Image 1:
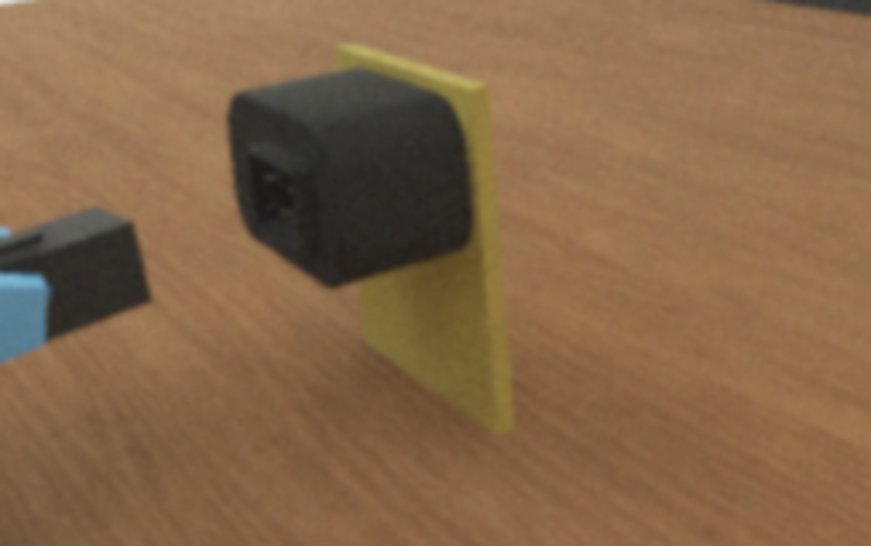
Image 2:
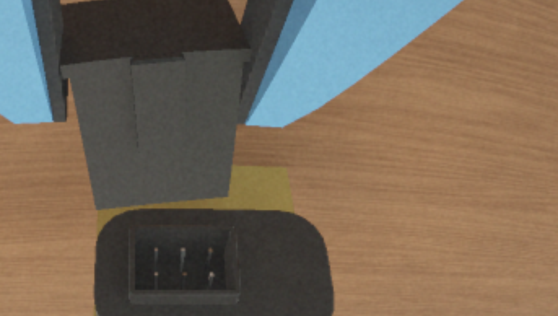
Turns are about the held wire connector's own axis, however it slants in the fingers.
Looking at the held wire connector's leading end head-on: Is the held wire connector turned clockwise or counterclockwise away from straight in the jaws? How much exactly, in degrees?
Clockwise, 4.0 degrees

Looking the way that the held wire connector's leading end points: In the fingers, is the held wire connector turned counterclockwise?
Yes

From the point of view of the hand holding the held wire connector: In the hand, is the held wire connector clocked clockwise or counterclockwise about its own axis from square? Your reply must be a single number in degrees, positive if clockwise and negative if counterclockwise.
-4.0

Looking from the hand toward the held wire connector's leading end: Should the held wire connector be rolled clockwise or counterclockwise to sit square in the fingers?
Clockwise
